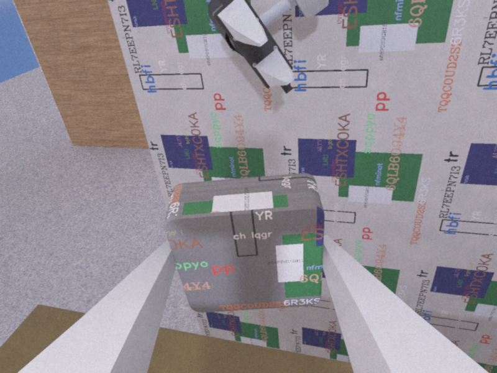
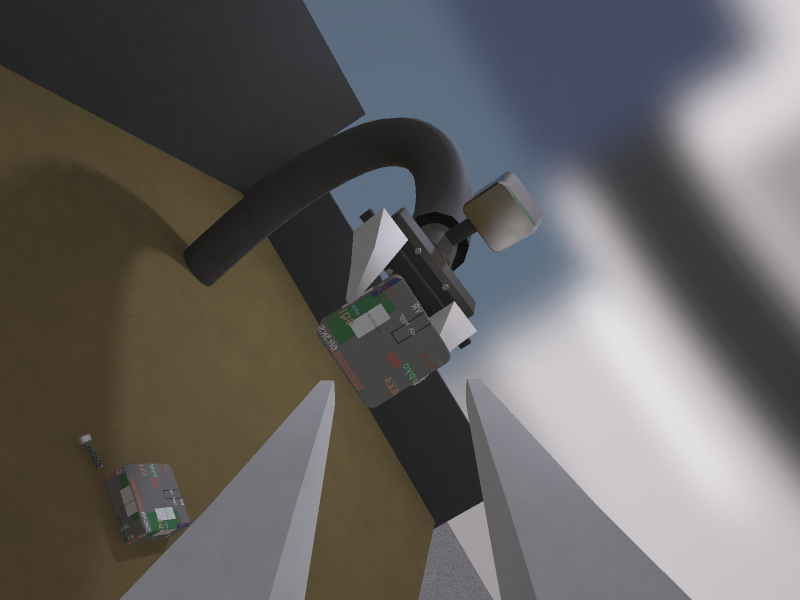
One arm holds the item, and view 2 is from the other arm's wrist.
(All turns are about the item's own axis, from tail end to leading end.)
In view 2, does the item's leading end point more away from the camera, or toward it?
toward

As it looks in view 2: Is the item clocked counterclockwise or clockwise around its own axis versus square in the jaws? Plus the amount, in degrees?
5° clockwise

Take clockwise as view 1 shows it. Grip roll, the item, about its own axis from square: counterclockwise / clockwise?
counterclockwise

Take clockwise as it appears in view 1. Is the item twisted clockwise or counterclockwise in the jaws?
counterclockwise
